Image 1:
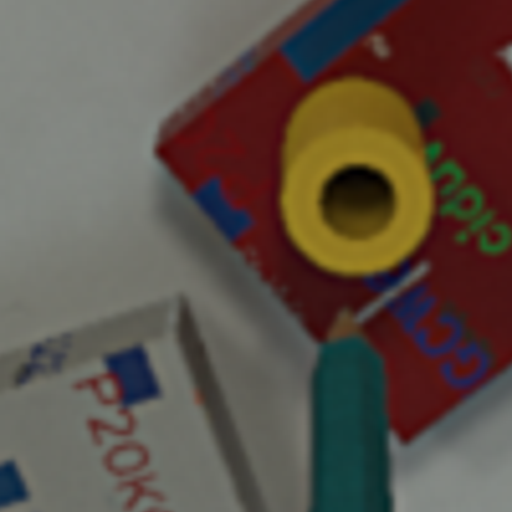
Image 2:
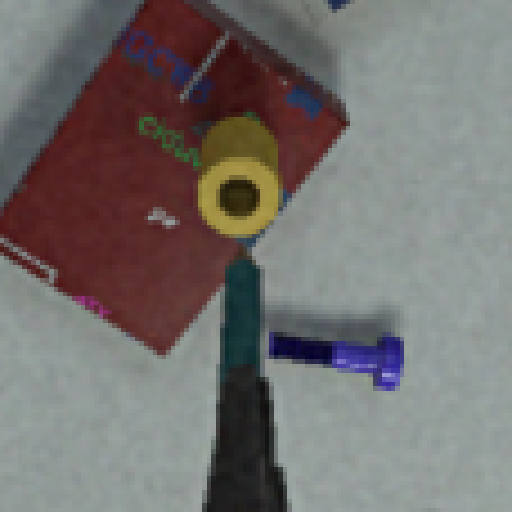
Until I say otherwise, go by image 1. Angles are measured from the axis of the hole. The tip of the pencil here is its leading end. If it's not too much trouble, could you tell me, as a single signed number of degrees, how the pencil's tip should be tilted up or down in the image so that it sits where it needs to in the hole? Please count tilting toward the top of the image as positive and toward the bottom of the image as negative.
-3°
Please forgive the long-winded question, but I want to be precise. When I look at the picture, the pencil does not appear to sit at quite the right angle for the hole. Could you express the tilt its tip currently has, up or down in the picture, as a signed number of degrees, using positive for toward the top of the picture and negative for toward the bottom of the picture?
+3°
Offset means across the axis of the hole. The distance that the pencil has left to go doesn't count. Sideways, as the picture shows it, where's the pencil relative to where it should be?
Too far left
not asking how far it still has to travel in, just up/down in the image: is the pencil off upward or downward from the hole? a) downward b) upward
a
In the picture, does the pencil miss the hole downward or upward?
It misses downward in the picture.
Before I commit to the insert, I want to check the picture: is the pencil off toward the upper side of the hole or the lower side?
It's off toward the lower side in the picture.
